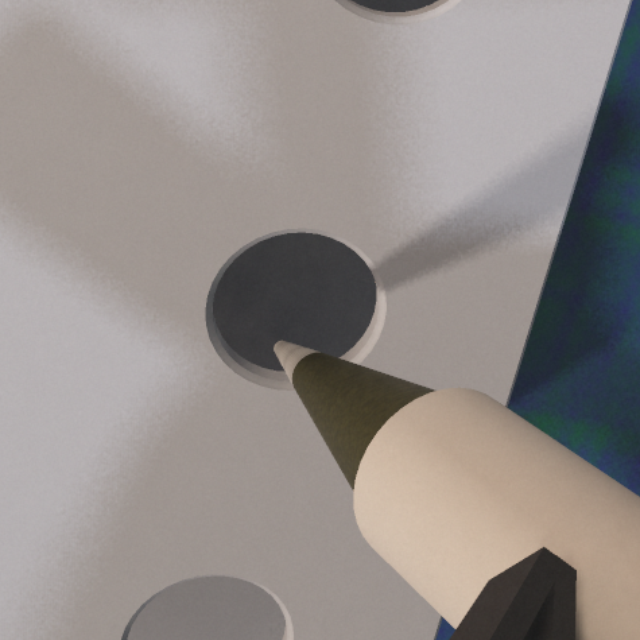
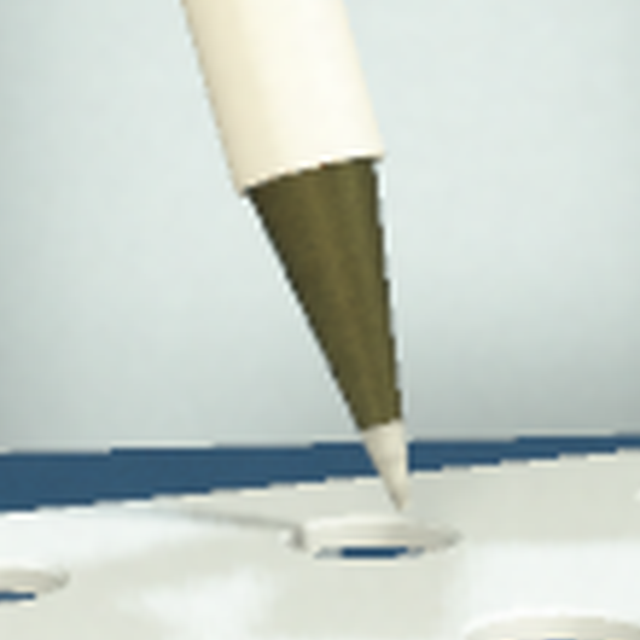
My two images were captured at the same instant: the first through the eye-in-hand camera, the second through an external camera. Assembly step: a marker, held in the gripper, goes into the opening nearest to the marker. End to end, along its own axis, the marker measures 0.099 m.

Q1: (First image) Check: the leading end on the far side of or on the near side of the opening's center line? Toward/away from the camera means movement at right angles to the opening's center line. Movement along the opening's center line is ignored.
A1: Far side
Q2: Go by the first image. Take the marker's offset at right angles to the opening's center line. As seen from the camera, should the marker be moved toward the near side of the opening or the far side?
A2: near
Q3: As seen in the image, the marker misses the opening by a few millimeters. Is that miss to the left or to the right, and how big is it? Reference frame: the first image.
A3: To the left, 2.1 mm
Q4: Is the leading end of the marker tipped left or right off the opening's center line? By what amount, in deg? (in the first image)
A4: 19.5° left
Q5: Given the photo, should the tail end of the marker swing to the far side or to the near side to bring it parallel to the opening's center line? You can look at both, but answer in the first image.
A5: Far side
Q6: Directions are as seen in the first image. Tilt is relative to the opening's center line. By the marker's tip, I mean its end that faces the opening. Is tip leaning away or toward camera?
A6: away
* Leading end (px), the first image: (281, 347)
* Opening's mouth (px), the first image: (297, 310)
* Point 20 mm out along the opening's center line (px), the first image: (311, 400)
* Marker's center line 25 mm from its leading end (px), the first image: (394, 439)
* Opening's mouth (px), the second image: (370, 536)
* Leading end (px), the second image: (404, 509)
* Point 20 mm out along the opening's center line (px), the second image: (367, 330)
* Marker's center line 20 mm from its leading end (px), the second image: (347, 307)
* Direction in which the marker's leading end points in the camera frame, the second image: [0.26, 0.96, 0.13]
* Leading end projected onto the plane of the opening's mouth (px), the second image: (404, 535)
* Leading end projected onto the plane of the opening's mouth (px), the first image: (279, 336)
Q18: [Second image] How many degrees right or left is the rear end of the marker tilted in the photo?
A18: 14.7° left.
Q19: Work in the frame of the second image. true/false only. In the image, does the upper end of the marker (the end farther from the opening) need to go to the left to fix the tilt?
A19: false
